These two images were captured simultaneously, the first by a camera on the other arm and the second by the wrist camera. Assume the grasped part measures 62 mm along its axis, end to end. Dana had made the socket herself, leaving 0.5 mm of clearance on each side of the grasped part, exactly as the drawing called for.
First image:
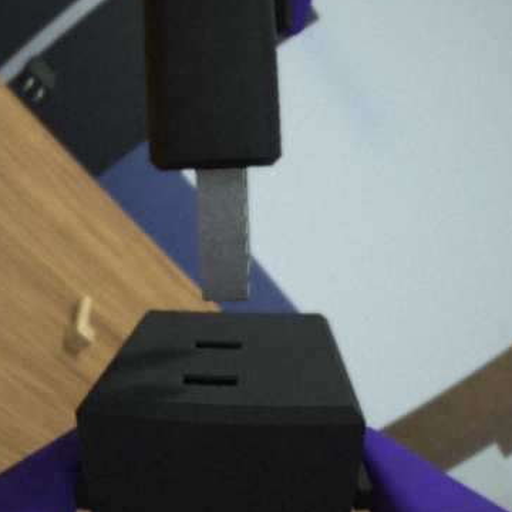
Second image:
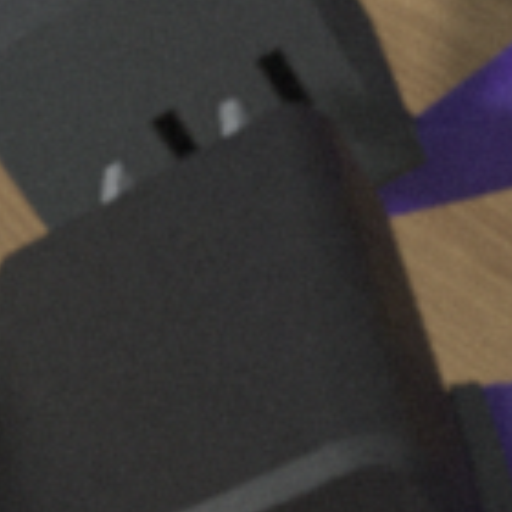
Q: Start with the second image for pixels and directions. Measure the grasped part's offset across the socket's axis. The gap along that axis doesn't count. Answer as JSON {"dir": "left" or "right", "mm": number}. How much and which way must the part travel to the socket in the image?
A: {"dir": "right", "mm": 4.5}
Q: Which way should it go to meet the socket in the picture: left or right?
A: Right
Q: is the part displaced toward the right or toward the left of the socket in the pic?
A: toward the left
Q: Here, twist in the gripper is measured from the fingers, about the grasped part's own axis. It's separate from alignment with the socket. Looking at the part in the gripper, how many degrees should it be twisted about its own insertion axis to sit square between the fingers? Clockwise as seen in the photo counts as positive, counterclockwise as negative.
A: 32°
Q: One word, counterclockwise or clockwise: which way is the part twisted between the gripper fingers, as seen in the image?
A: counterclockwise
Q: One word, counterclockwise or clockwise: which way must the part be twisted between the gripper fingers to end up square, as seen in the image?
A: clockwise
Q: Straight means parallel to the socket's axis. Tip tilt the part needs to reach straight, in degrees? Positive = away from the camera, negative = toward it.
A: +2°
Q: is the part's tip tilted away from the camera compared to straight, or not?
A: no
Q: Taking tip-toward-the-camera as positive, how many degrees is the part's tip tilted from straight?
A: 2 degrees
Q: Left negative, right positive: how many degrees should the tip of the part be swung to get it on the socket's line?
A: 2°
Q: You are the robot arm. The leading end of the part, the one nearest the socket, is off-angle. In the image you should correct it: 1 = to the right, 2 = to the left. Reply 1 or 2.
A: 1
